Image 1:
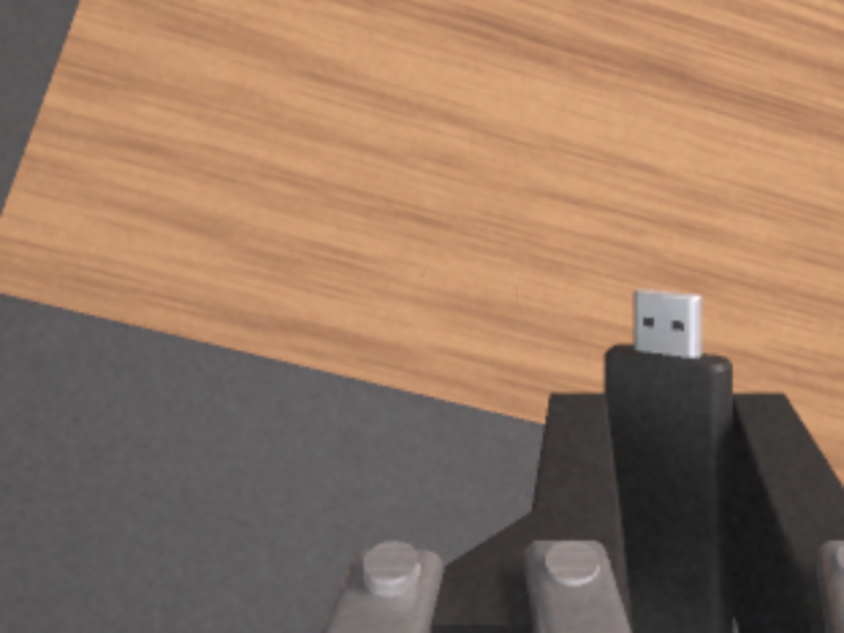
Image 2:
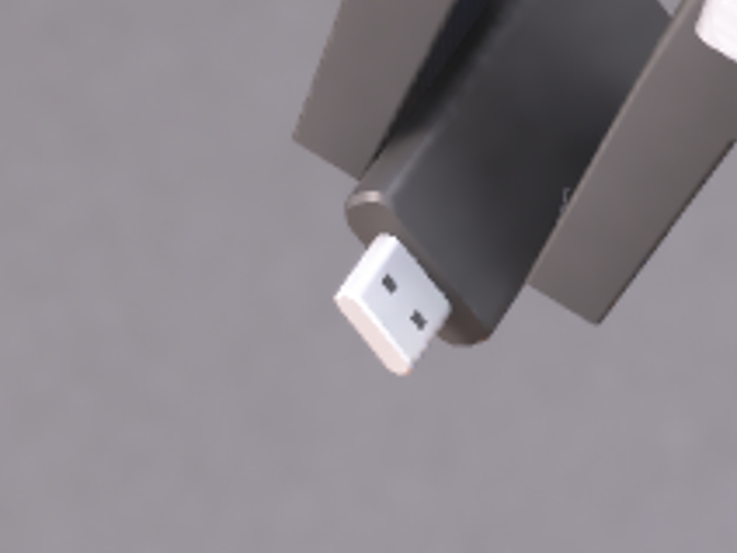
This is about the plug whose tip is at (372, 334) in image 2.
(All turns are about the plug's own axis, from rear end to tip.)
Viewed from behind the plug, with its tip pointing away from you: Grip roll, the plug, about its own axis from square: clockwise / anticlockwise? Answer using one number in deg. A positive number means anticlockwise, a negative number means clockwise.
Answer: 30.2
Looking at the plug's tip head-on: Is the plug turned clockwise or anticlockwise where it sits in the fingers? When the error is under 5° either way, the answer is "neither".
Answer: clockwise
